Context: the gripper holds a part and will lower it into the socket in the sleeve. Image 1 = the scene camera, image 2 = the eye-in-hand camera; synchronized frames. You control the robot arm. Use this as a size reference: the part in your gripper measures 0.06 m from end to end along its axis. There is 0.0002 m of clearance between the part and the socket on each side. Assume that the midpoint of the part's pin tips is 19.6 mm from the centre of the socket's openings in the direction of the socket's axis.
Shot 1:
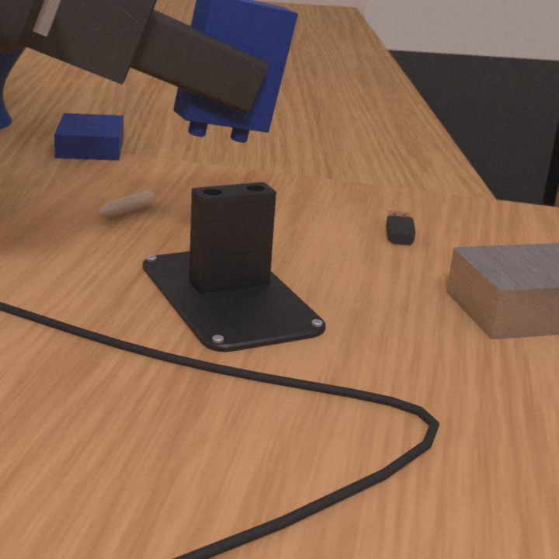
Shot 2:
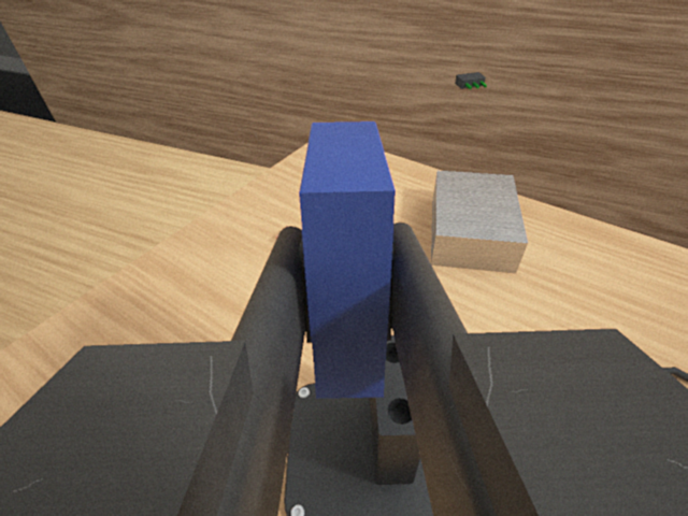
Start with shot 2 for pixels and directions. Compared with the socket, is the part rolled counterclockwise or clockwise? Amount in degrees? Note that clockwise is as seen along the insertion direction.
0 degrees

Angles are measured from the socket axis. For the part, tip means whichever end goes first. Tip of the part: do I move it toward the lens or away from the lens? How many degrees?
Away from the lens, 11°

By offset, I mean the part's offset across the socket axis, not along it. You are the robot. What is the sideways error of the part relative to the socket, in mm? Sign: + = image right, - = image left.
-15.1 mm

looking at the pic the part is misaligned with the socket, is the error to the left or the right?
to the left

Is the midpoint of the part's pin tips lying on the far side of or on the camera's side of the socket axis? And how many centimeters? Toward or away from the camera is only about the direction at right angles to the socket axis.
Camera's side, 0.42 cm

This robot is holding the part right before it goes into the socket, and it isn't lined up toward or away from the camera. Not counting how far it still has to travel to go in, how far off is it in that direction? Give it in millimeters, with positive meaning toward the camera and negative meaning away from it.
+4.2 mm

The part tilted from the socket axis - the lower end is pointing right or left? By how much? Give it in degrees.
0 degrees
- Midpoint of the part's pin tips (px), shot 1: [217, 137]
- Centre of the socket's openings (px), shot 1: [234, 190]
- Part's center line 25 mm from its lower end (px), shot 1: [230, 82]
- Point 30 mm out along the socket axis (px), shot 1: [237, 123]
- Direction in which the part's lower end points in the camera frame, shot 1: [-0.24, 0.91, 0.34]
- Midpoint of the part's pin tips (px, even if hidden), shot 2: [348, 355]
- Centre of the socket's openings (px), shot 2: [397, 380]
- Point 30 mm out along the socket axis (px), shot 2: [404, 324]
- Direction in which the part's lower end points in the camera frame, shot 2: [0.02, 0.83, 0.55]
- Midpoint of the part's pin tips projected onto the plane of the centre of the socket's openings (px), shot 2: [349, 388]
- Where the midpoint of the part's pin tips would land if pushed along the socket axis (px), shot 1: [215, 179]

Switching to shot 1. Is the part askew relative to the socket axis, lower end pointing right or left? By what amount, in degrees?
Left, 10 degrees
